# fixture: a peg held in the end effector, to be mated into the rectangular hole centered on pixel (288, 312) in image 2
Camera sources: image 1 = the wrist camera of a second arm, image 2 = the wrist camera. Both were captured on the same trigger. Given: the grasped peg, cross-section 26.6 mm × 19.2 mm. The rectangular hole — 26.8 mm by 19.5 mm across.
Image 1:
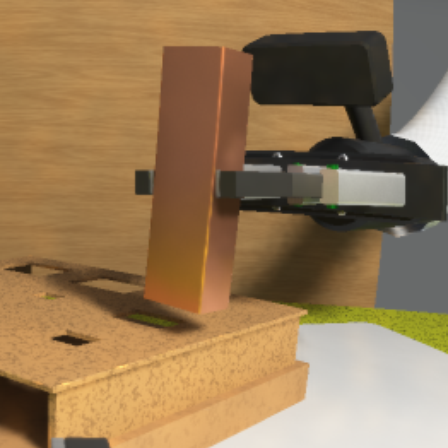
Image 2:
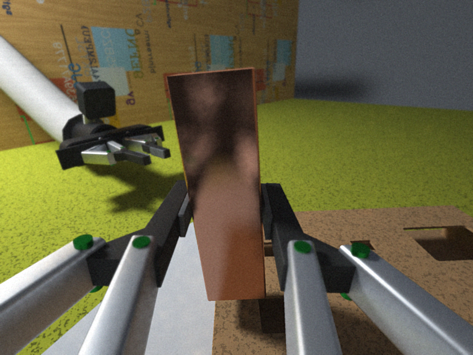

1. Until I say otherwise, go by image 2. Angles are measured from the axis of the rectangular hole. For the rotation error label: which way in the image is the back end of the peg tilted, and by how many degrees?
Left, 3°
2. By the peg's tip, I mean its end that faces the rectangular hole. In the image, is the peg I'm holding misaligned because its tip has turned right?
Yes
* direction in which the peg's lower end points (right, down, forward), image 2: [0.08, 0.91, 0.41]
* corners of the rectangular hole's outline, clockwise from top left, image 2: (257, 296), (310, 294), (323, 331), (262, 333)
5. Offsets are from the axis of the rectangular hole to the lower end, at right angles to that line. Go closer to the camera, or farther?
Closer.
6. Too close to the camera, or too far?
Too far.
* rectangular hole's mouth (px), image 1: (148, 318)
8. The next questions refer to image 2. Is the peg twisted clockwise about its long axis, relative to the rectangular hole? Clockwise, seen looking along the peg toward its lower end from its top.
yes
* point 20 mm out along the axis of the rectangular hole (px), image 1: (150, 270)
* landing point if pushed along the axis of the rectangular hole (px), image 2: (237, 300)
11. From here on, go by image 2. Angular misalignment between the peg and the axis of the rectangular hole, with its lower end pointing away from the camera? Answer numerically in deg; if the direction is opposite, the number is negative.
+1
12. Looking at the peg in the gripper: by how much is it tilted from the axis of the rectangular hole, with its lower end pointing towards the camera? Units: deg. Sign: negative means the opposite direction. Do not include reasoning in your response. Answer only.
-1
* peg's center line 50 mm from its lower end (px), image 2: (226, 190)
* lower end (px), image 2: (236, 282)
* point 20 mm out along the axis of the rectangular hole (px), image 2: (290, 280)
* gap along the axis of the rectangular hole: 12 mm
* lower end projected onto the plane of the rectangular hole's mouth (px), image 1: (183, 333)
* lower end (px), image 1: (185, 302)
